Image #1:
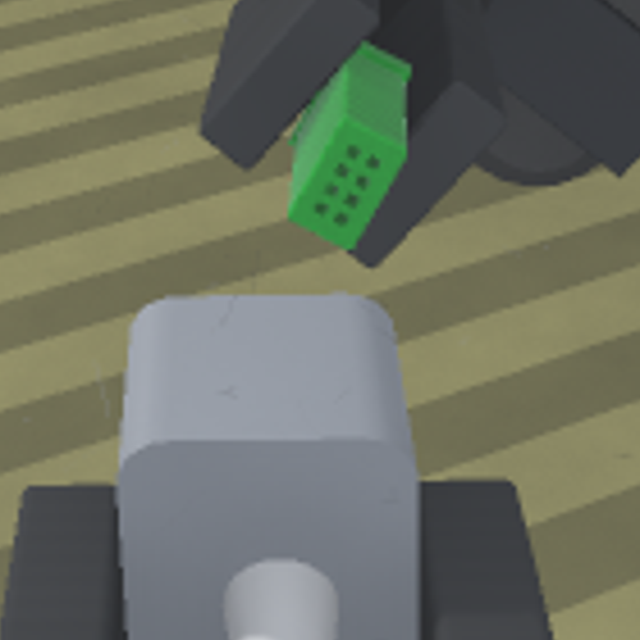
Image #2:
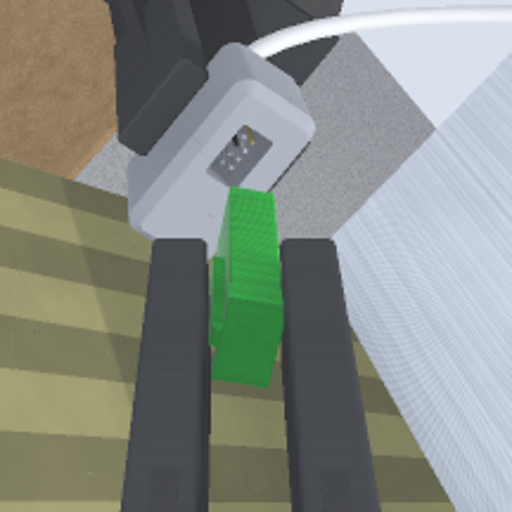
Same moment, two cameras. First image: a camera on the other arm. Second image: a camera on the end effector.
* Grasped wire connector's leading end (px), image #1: (347, 186)
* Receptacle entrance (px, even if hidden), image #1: (272, 425)
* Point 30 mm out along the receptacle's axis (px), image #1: (262, 193)
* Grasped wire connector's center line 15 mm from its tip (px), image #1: (349, 120)
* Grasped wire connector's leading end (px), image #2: (245, 220)
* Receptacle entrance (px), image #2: (239, 157)
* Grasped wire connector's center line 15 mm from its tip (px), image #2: (248, 308)
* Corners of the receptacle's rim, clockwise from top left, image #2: (244, 123), (274, 143), (234, 191), (203, 172)
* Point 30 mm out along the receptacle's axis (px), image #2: (276, 286)
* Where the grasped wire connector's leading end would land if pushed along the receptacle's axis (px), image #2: (219, 121)
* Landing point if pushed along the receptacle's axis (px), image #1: (374, 383)

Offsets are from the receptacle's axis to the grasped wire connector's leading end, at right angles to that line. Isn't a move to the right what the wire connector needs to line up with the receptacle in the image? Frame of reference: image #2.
Yes

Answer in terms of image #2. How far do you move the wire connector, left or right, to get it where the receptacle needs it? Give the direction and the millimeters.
1.7 mm right

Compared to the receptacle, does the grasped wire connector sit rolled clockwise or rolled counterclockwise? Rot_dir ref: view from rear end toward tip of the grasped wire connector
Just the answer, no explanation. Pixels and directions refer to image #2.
Counterclockwise

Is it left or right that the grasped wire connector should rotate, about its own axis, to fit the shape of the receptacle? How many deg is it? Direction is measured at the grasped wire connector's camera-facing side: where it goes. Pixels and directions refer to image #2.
Right, 29°

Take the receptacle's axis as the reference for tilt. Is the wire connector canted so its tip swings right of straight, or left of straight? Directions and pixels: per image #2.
Right

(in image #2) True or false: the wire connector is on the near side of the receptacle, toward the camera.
True

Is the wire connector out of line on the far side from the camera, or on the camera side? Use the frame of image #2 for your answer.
On the camera side, 8.0 mm.

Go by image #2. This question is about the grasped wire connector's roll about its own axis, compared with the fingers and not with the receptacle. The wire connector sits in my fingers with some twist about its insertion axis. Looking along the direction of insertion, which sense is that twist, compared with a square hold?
Clockwise

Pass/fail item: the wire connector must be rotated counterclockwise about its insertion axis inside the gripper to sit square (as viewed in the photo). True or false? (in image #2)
True

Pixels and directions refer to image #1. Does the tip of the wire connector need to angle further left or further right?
Further right

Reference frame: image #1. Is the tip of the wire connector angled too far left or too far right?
Too far left
